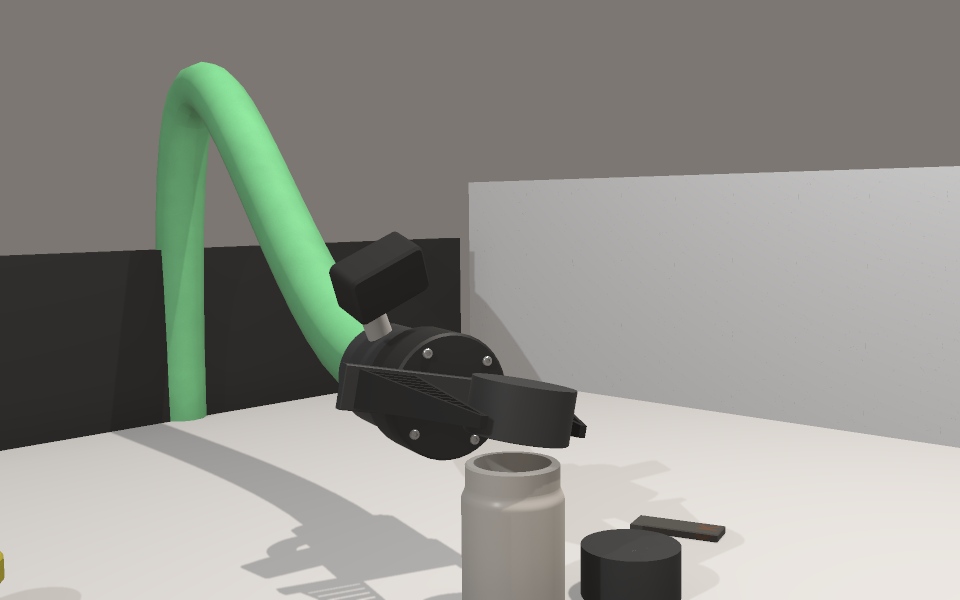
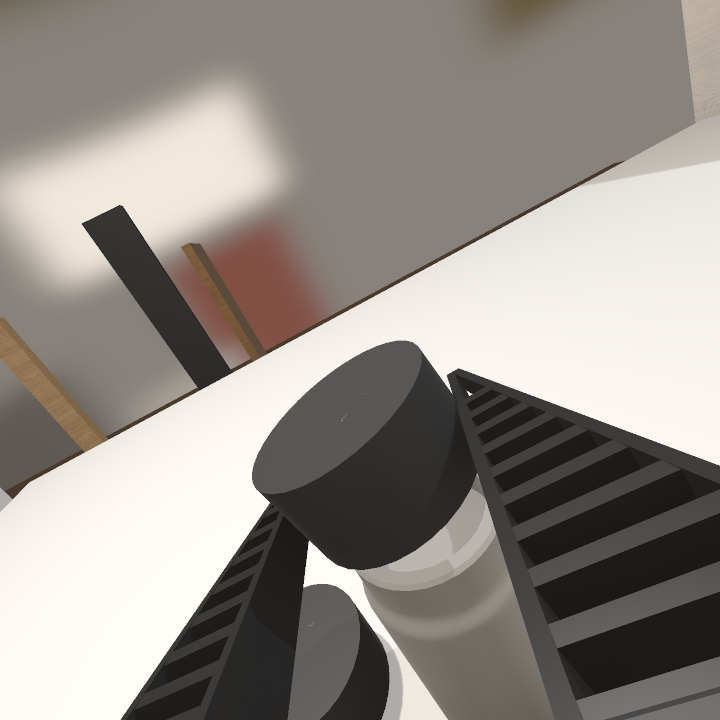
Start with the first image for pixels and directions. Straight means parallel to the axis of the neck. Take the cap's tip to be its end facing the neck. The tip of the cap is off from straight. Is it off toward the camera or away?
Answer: toward
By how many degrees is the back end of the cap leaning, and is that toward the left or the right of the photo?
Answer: 10°, toward the right.
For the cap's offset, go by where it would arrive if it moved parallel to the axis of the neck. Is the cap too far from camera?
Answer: Yes
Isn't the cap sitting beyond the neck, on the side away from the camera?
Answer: Yes
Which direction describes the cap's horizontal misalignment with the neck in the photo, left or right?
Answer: Right
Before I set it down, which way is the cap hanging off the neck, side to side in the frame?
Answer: Right
